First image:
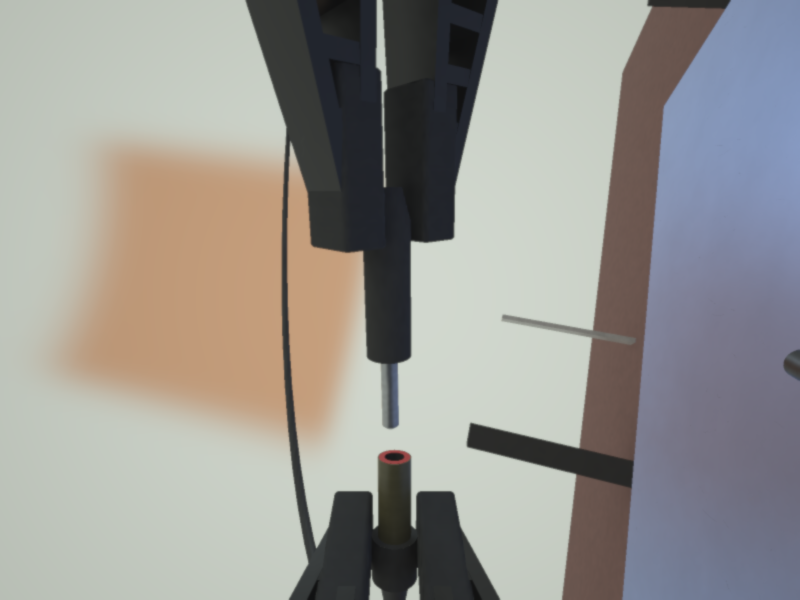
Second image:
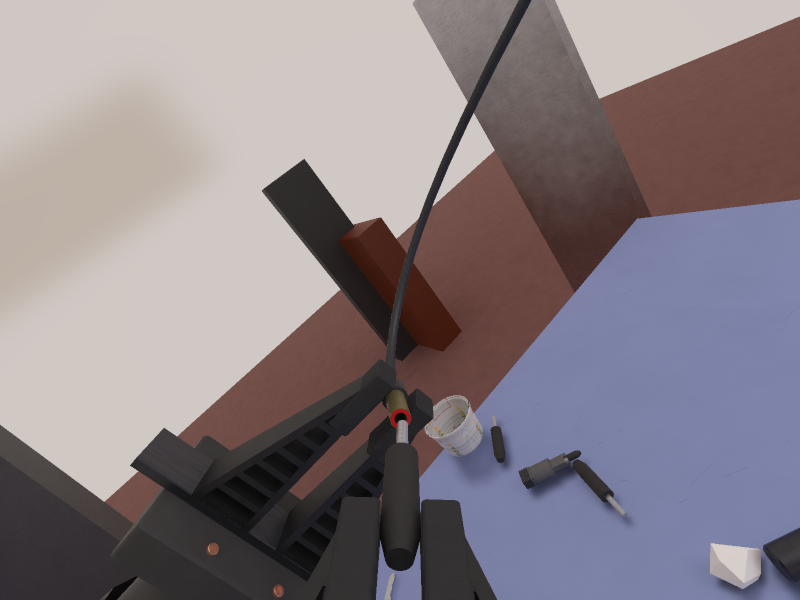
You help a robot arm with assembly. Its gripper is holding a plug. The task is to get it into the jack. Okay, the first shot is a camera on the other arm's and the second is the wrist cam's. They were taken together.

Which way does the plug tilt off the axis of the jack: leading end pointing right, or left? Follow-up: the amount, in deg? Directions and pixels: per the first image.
1° right
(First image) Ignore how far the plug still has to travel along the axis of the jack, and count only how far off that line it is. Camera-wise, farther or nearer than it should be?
Farther
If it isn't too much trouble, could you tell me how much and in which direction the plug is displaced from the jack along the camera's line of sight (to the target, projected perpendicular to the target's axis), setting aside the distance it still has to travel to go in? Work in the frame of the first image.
0.8 mm away from the camera
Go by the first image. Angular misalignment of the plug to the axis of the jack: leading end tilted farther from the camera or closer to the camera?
farther
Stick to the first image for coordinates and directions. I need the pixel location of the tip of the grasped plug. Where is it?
(390, 426)
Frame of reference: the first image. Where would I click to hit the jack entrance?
(394, 456)
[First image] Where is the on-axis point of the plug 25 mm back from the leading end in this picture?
(388, 325)
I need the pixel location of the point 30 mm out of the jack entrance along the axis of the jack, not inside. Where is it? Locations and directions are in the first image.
(394, 330)
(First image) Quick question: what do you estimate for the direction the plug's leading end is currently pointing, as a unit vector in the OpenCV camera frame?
[0.02, 0.97, 0.25]
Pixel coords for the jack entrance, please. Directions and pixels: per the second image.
(400, 418)
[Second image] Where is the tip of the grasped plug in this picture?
(402, 424)
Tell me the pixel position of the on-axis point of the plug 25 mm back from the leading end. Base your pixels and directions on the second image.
(401, 471)
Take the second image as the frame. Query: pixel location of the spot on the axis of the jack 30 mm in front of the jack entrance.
(412, 461)
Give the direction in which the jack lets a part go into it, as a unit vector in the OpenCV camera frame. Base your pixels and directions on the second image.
[-0.10, -0.15, 0.98]
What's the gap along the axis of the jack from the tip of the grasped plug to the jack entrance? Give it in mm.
7.1 mm
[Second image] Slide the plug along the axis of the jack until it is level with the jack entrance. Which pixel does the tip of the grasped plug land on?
(400, 415)
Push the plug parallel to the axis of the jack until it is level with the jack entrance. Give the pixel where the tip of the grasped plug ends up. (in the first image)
(390, 455)
